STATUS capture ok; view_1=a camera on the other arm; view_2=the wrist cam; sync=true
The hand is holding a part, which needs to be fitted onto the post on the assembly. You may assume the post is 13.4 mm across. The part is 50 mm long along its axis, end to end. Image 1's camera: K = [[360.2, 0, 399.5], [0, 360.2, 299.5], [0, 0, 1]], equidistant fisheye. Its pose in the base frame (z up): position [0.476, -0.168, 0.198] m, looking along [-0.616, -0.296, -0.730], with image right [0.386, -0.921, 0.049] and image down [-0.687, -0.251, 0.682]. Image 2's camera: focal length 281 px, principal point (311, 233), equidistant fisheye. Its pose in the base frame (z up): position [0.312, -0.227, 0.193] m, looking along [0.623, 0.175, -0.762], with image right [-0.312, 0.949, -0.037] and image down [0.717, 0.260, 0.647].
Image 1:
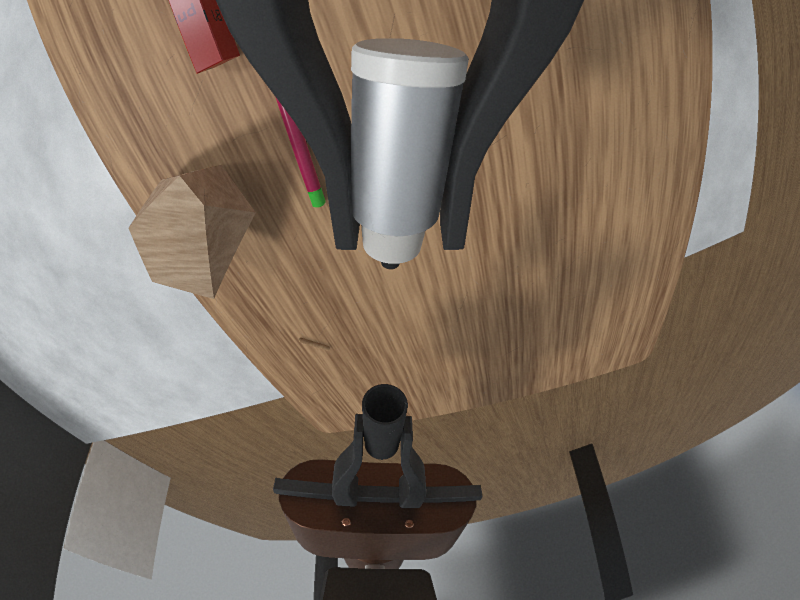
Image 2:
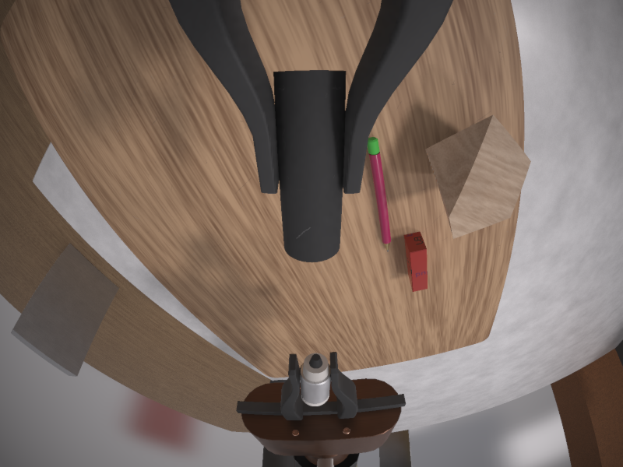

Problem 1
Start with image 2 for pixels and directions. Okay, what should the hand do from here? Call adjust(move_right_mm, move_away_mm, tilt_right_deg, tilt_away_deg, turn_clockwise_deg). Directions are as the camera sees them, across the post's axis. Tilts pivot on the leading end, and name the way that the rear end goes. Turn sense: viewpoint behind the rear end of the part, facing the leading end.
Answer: adjust(2.2, 2.7, 1, 0, 0)
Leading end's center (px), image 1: (384, 404)
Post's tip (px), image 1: (390, 262)
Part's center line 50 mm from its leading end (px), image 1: (381, 443)
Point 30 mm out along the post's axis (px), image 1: (383, 339)
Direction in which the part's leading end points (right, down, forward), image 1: [0.07, -0.64, -0.77]
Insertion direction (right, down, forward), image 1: [0.08, -0.64, -0.76]
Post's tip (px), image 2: (316, 357)
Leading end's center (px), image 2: (312, 245)
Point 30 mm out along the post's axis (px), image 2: (317, 319)
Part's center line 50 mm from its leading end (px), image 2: (309, 71)
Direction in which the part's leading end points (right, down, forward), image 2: [0.01, 0.84, 0.55]
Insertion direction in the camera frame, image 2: [0.00, 0.83, 0.55]
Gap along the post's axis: 68.5 mm
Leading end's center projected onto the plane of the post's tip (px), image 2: (311, 362)
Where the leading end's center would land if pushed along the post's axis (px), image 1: (400, 272)
